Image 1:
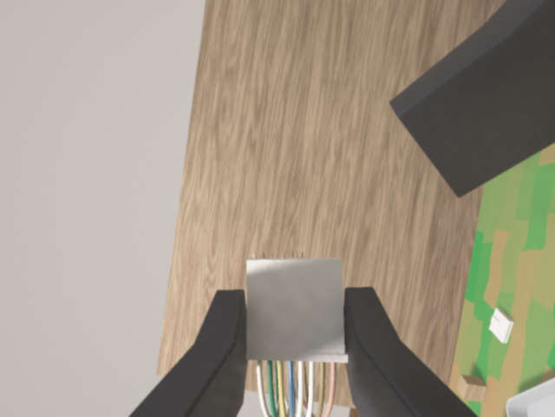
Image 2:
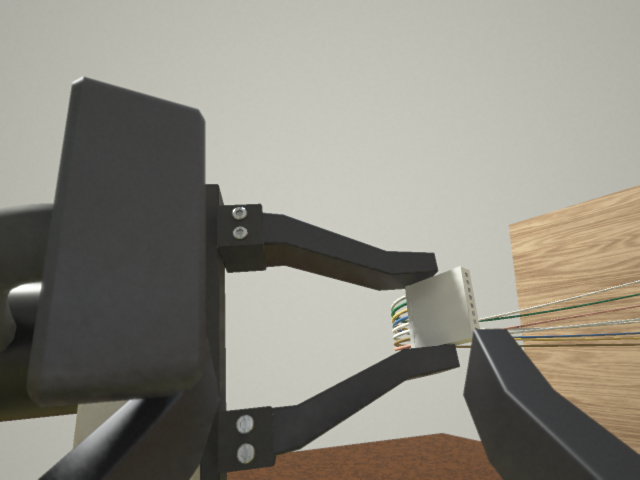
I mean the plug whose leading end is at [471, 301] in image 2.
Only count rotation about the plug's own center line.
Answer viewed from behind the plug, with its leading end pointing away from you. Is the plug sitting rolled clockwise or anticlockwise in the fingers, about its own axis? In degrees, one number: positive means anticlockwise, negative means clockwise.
7
